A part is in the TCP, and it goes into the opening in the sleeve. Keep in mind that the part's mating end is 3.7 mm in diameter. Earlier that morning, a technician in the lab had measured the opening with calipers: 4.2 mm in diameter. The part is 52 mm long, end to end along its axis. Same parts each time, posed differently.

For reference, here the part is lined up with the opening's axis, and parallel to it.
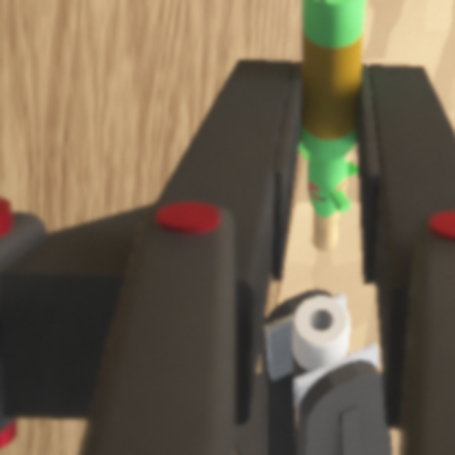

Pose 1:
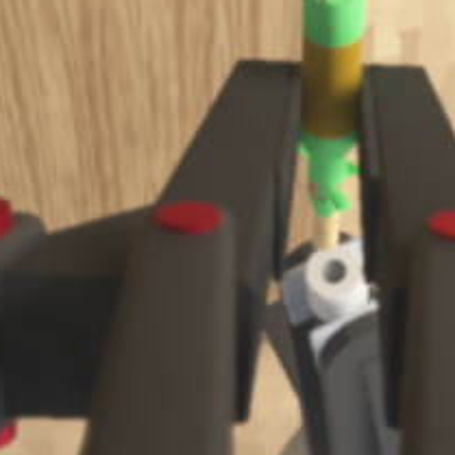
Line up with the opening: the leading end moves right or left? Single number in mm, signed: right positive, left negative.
+0.8
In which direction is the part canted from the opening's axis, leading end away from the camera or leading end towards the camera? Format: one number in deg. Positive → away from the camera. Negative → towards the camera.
-7
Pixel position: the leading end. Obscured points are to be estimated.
[324, 241]
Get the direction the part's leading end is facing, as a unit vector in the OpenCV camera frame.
[-0.04, 0.72, 0.69]

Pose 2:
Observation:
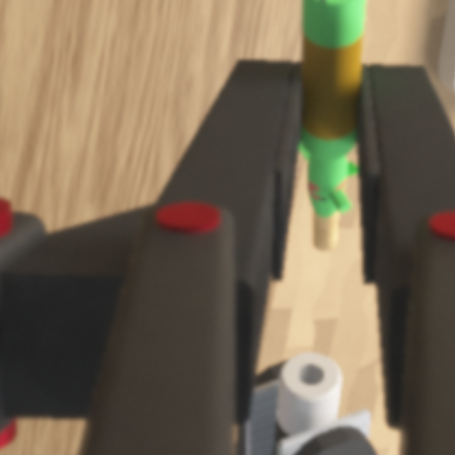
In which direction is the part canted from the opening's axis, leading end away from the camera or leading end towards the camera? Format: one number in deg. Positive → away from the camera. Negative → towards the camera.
+15
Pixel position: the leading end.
[324, 241]
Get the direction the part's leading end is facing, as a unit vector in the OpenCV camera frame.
[-0.04, 0.72, 0.69]

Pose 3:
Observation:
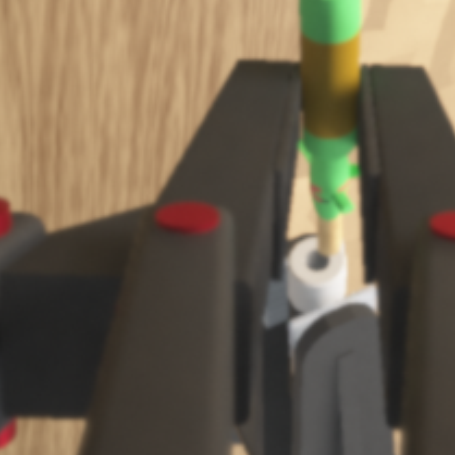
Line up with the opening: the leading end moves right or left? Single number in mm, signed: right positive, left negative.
-1.7
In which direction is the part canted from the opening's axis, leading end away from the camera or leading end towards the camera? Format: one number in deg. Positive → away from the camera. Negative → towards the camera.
-2
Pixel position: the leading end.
[328, 246]
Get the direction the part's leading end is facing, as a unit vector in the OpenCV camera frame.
[-0.02, 0.74, 0.67]

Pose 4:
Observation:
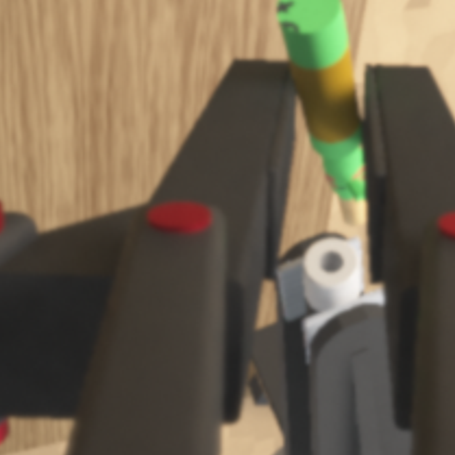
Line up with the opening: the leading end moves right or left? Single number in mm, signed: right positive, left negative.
-3.8
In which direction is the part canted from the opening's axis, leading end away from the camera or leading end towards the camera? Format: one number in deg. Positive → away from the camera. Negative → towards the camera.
+6
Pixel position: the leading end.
[354, 216]
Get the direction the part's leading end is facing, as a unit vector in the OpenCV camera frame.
[0.10, 0.61, 0.79]

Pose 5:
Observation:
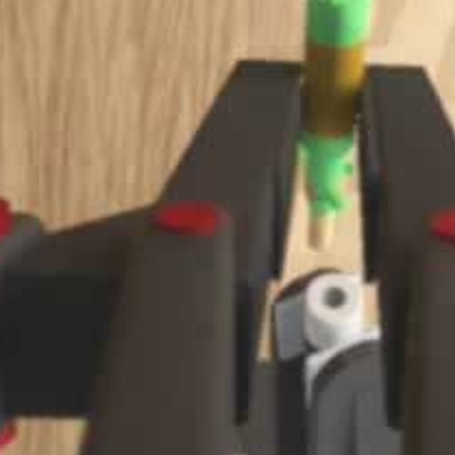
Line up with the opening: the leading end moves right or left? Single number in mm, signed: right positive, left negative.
+2.8
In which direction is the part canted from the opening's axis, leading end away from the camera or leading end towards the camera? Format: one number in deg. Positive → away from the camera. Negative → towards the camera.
0
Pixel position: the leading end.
[318, 241]
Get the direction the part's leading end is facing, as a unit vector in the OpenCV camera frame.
[-0.07, 0.72, 0.69]

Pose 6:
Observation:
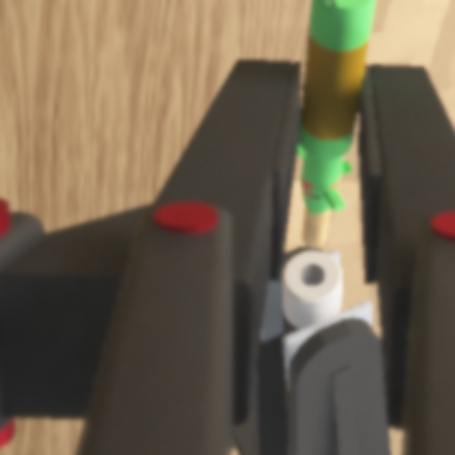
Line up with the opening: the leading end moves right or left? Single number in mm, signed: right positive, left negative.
0.0
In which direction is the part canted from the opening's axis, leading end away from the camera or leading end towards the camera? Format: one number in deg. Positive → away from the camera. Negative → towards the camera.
+1
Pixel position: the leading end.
[313, 237]
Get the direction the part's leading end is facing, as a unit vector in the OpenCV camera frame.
[-0.09, 0.71, 0.70]

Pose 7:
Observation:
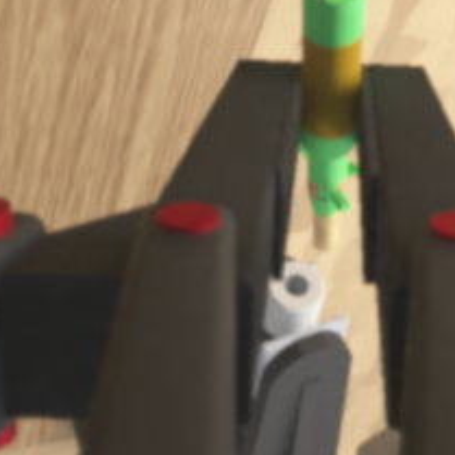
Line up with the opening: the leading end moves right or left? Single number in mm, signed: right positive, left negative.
-2.1
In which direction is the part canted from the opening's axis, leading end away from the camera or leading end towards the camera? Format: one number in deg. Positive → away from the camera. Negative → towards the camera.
+3
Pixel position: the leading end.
[324, 241]
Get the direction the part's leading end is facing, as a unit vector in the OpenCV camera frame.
[-0.04, 0.72, 0.69]
